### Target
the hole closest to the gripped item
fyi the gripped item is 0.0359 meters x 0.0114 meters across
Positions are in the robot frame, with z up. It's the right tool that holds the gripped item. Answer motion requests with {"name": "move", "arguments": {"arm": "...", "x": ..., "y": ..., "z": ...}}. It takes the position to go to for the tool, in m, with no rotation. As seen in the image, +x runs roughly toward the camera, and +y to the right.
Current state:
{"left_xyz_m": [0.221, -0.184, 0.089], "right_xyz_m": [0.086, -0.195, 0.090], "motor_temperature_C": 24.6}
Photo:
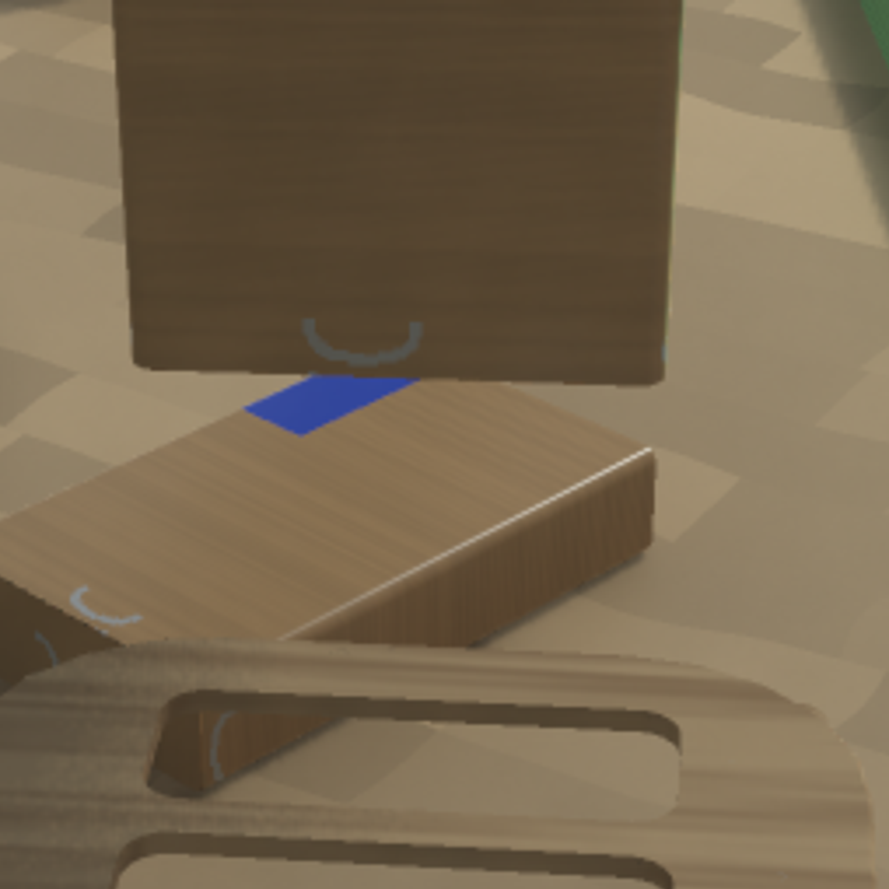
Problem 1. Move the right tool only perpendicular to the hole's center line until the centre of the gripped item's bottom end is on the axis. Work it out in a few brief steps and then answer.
Now at [0.086, -0.195, 0.090]
Move by [-0.001, 0.001, 0.000]
x: 0.086 - 0.001 = 0.085
y: -0.195 + 0.001 = -0.194
z: 0.090 + 0.000 = 0.090
Final answer: {"name": "move", "arguments": {"arm": "right", "x": 0.085, "y": -0.194, "z": 0.090}}
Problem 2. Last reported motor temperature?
24.6 C
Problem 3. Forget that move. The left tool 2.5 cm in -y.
{"name": "move", "arguments": {"arm": "left", "x": 0.221, "y": -0.209, "z": 0.089}}
